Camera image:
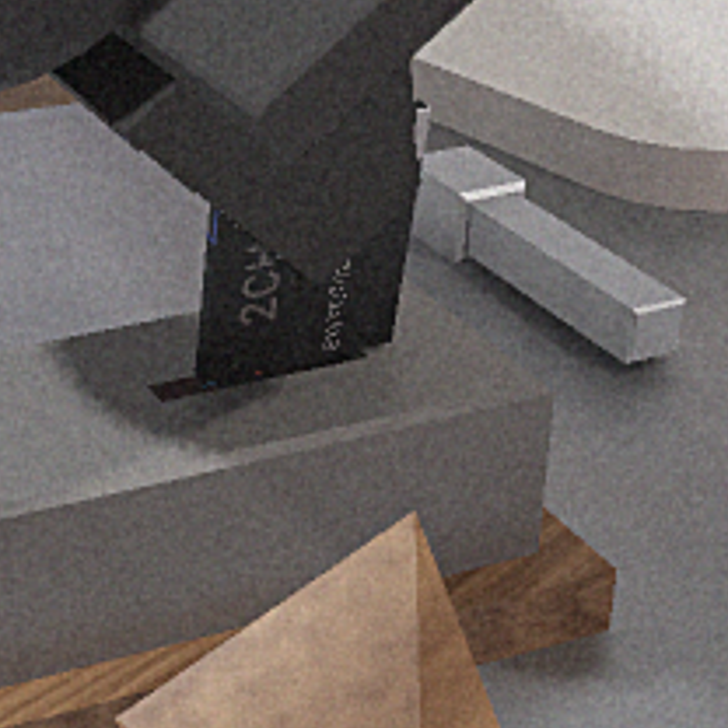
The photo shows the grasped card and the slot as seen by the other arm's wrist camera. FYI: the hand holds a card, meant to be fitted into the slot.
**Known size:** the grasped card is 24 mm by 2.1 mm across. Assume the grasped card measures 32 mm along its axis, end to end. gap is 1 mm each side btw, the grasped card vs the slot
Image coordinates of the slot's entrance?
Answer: [258, 371]

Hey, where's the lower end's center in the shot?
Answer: [293, 360]

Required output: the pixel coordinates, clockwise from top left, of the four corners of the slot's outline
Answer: [146, 385], [351, 342], [368, 357], [161, 402]

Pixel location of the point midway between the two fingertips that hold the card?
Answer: [326, 209]

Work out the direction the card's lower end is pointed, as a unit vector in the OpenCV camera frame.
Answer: [0.01, 0.79, 0.61]

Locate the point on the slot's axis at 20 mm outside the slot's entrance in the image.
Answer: [262, 211]

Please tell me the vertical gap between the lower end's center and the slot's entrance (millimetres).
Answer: 0.6

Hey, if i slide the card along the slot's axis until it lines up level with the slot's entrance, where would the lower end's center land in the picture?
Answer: [293, 364]

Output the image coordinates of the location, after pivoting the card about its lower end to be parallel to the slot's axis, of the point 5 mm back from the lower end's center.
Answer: [295, 321]

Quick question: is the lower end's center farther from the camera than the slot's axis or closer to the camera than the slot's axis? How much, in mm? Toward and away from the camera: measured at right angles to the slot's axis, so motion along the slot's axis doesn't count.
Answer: 1.9 mm farther

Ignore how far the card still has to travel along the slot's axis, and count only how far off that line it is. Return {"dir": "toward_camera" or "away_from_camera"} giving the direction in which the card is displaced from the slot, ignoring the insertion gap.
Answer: {"dir": "away_from_camera"}

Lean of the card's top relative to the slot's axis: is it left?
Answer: No

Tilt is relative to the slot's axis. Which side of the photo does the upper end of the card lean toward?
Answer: The right.

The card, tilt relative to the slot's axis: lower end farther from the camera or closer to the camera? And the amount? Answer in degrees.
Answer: 11° farther

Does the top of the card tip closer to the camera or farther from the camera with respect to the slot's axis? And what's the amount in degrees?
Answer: 11° closer
